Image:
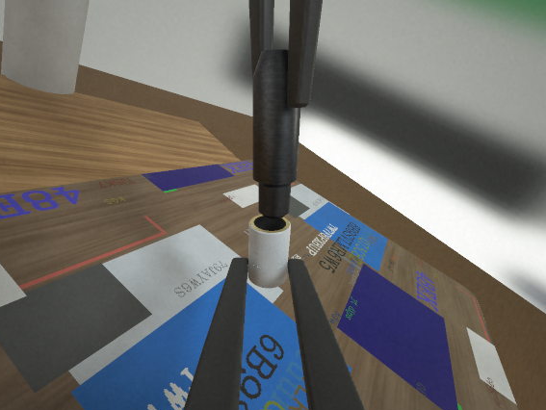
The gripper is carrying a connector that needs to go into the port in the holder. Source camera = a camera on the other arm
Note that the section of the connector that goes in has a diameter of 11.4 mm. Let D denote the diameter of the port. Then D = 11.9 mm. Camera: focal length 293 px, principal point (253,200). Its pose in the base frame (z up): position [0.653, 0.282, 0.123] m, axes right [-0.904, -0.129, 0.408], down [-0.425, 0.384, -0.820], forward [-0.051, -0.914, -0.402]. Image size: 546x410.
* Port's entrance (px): (269,222)
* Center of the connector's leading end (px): (273,214)
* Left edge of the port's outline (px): (253,221)
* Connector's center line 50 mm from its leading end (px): (277,64)
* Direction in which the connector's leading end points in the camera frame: [0.00, 0.93, 0.36]
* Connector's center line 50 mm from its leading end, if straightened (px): (282,64)
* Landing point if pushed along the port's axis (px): (273,221)
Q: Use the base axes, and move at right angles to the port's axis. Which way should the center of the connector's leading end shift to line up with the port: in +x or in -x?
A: +x
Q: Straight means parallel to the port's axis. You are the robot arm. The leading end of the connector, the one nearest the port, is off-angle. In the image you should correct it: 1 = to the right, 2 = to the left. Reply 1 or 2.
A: 2
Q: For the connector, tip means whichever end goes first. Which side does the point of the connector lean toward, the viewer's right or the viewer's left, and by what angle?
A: The viewer's right, 1.7°
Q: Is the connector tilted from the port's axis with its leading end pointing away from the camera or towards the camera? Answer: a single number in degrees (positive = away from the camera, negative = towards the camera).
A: -2.8
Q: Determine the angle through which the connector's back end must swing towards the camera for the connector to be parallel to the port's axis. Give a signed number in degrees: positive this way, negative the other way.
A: 2.8
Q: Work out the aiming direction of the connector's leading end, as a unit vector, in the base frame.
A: [-0.42, 0.03, -0.91]
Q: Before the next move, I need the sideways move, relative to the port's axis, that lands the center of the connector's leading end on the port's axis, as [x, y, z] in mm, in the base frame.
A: [1.1, 0.9, -0.5]
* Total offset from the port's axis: 2 mm
